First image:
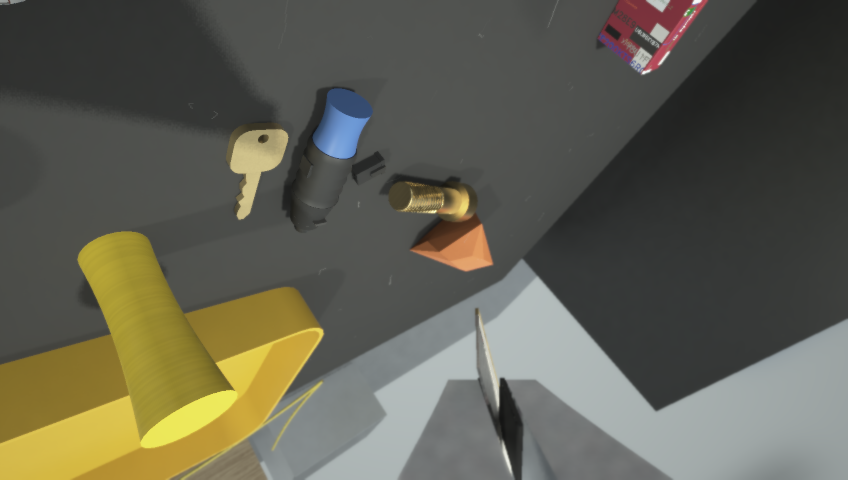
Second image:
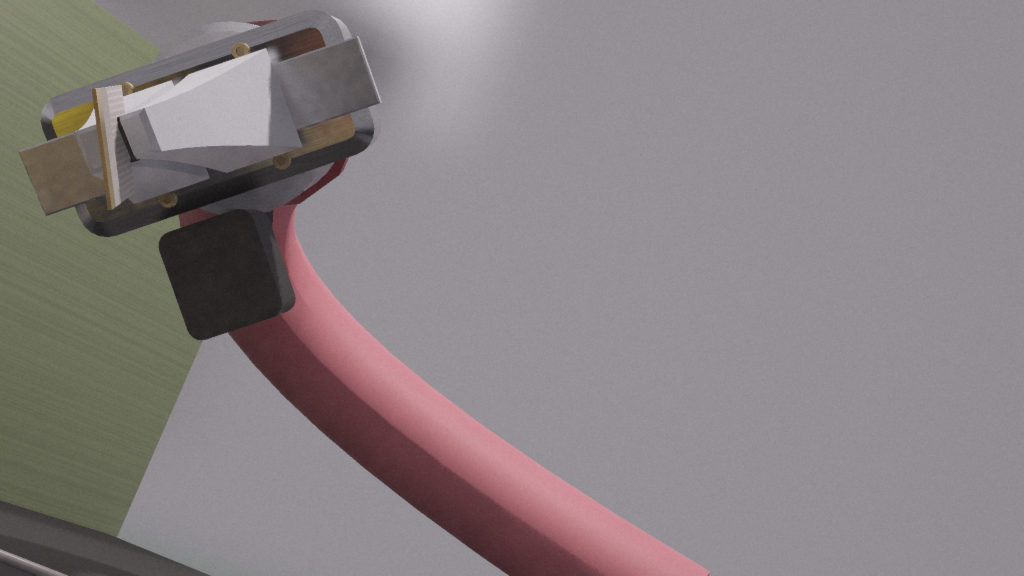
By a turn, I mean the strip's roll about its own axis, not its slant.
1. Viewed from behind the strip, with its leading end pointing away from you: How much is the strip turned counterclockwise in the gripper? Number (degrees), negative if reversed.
16
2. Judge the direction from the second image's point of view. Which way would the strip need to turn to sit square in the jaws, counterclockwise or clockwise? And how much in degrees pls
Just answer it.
Counterclockwise, 16 deg
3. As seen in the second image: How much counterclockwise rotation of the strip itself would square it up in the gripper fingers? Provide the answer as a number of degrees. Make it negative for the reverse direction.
16
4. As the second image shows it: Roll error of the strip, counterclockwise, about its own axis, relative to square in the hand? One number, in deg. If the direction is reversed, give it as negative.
-16
